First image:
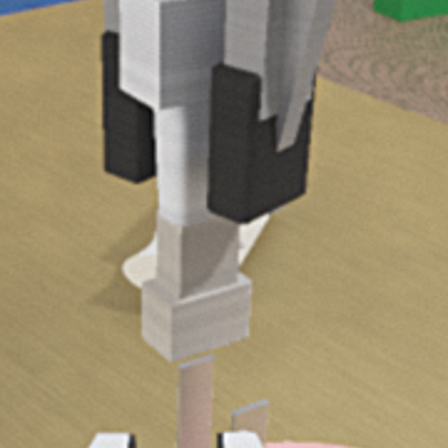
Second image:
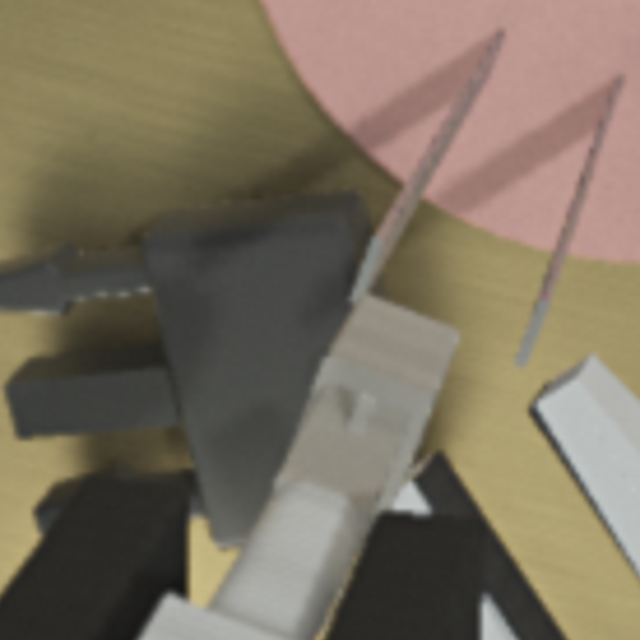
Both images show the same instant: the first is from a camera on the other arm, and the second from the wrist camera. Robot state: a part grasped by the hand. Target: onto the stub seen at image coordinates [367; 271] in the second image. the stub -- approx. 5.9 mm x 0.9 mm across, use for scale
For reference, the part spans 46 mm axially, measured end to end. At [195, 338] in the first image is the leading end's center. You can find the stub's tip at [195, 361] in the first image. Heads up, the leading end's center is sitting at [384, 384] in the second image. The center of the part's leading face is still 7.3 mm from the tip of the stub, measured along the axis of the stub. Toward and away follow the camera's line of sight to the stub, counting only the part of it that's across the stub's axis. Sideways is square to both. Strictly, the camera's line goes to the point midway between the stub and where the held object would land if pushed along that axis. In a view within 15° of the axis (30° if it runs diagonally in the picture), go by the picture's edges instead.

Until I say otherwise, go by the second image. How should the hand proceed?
Shift the part 0.50 cm to the left and 0.28 cm toward the viewer. Then push it straight on.
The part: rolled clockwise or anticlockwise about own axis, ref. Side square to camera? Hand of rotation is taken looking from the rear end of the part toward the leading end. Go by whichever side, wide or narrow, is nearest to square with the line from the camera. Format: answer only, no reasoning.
Anticlockwise
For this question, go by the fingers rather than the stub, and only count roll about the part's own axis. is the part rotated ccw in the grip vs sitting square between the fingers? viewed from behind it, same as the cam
no
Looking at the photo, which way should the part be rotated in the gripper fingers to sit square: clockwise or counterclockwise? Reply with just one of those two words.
counterclockwise
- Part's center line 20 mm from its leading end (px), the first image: [199, 199]
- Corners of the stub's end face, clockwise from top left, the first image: [177, 365], [211, 354], [214, 357], [180, 368]
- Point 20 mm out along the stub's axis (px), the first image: [200, 232]
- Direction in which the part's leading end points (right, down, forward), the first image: [-0.02, 0.83, 0.55]
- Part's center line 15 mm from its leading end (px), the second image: [318, 518]
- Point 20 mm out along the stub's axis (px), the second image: [277, 424]
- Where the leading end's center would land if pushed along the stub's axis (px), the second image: [410, 331]
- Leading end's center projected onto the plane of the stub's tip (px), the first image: [193, 383]
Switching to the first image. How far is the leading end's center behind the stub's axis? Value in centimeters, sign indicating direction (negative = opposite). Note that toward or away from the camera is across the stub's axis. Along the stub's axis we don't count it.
-0.57
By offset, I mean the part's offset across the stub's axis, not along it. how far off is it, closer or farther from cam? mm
closer, 5.7 mm
